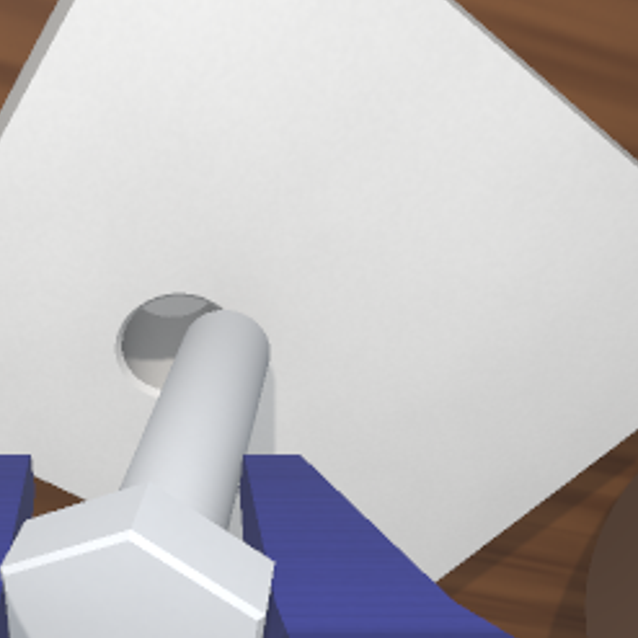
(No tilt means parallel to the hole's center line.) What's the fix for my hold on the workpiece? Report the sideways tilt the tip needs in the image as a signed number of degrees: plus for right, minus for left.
-12°
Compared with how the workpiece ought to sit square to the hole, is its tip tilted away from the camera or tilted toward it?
Away from the camera
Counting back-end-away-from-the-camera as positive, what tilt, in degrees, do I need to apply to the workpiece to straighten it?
7 degrees
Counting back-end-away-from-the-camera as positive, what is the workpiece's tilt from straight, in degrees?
-7 degrees
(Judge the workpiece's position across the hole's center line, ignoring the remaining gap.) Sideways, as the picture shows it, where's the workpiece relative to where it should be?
Too far right
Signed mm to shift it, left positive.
6.3 mm
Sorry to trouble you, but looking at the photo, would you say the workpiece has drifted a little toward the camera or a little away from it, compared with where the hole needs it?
toward
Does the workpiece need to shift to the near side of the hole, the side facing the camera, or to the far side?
far
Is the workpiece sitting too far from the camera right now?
No
